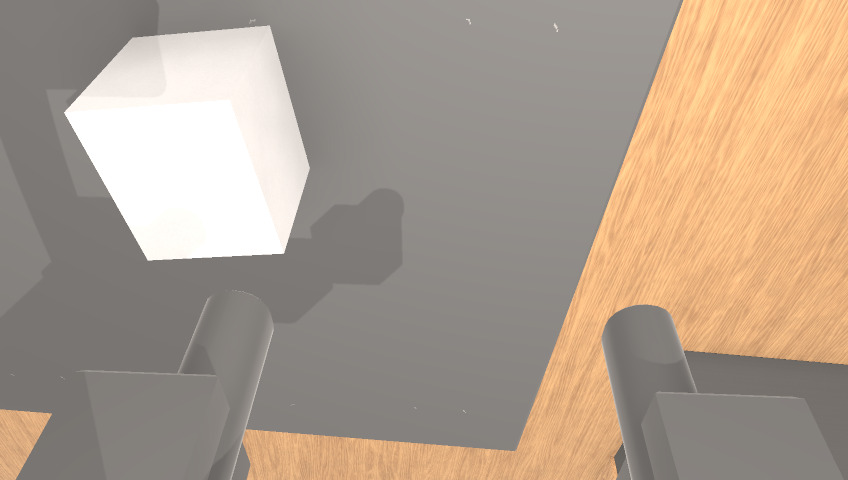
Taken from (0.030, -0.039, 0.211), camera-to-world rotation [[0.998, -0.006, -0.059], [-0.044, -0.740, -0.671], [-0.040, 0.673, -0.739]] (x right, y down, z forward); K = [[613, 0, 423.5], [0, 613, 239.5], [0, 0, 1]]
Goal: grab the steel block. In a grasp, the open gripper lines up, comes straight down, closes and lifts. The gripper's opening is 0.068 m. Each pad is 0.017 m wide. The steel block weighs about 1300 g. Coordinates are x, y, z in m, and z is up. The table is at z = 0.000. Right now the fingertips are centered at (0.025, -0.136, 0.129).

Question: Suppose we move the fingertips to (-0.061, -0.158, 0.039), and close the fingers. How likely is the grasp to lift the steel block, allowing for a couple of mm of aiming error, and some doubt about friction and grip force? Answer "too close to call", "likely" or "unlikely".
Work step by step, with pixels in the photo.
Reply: Open fingertips: (100, 158) and (294, 163)
Their height above the table: 0.039 m
Way in: clear.
The fingers overlap it by 0.014 m from their tips.
Width at the pads: 0.052 m
Once gripped, the pads press on it about 5° from head-on.
Weight: about 1300 g
Center of mass: (207, 145), 0.002 m horizontally from the middle of where it's gripped
The pads can hold that.
Answer: likely
